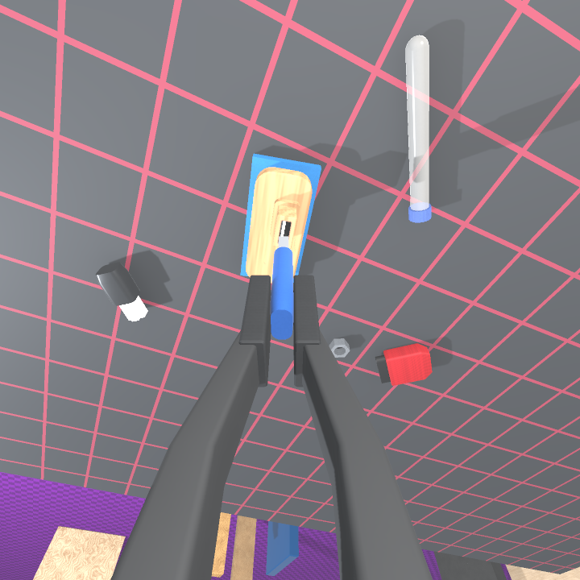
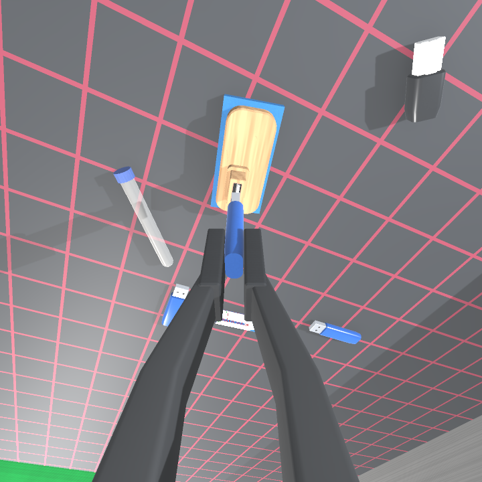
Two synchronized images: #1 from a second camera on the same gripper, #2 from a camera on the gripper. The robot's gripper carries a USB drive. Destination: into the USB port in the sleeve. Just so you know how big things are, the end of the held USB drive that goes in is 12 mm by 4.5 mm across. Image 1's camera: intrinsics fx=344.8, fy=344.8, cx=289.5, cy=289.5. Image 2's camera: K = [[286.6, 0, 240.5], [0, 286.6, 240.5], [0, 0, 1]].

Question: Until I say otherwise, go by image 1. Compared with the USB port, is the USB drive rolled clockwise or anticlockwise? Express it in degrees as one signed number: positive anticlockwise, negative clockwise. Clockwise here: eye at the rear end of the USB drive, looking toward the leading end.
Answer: 10
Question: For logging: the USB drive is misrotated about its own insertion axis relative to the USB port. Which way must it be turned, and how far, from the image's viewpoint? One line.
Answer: clockwise 10 degrees
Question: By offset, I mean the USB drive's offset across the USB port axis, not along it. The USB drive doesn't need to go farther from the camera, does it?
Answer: No, it doesn't.
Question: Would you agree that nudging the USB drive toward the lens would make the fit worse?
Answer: No
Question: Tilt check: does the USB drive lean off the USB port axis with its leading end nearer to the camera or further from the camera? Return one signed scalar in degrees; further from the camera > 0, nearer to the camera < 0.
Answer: 0
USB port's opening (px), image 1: (284, 232)
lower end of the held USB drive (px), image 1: (283, 248)
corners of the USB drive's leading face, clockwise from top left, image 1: (278, 236), (288, 236), (288, 259), (279, 259)
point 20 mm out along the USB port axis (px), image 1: (283, 252)
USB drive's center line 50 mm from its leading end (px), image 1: (281, 318)
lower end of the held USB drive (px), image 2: (235, 202)
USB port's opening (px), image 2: (236, 193)
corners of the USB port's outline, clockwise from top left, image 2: (233, 182), (241, 184), (238, 202), (230, 201)
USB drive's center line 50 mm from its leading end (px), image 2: (234, 260)
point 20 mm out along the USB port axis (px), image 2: (235, 209)
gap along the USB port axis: 13.4 mm
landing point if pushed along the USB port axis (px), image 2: (236, 191)
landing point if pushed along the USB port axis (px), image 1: (284, 235)
